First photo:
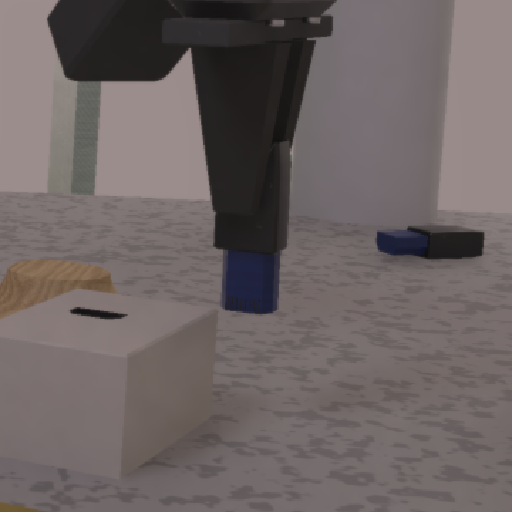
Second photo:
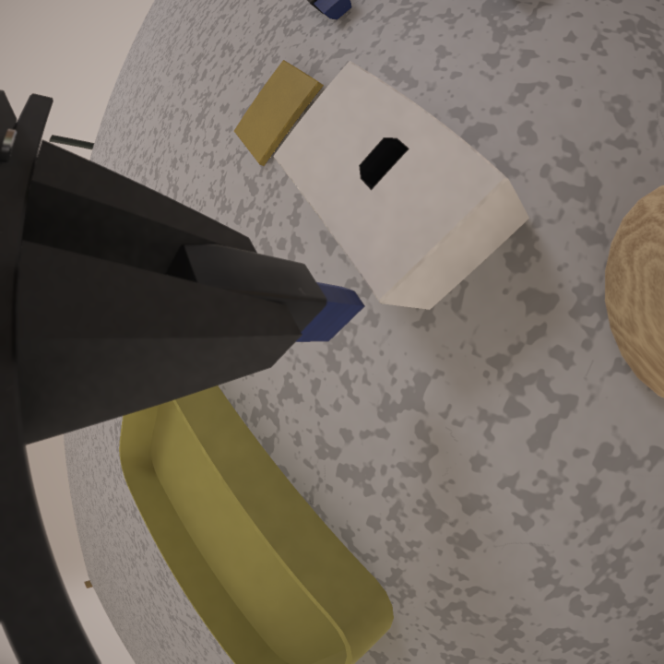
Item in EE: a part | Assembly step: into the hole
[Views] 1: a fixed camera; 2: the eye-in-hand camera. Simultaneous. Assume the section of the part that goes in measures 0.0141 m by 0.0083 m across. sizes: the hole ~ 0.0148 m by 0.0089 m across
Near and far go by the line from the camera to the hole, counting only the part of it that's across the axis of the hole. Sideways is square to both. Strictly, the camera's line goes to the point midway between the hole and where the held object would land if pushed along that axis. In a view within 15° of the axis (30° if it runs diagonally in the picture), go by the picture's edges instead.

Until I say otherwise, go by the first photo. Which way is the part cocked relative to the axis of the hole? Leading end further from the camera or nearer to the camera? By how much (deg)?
0 deg
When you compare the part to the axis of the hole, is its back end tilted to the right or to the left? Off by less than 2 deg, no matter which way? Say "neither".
neither
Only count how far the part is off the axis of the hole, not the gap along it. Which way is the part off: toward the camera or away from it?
Away from the camera, 11 mm.
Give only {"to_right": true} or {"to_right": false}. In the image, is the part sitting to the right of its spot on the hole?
{"to_right": true}
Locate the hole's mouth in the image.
(96, 313)
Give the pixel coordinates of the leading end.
(247, 310)
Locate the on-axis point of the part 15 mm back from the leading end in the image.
(250, 254)
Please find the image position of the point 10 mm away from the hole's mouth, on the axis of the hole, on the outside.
(98, 276)
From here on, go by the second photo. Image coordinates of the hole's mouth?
(380, 160)
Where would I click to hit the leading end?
(338, 311)
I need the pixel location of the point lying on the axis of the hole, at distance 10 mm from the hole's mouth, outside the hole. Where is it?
(357, 145)
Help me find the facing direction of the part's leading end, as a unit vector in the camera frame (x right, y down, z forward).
[0.62, 0.01, 0.79]
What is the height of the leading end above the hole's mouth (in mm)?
2
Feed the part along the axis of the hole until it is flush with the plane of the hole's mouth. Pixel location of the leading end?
(343, 312)
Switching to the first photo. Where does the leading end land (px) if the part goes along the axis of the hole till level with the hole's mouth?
(246, 316)
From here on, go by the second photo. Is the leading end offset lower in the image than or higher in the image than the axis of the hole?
lower
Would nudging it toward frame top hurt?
No
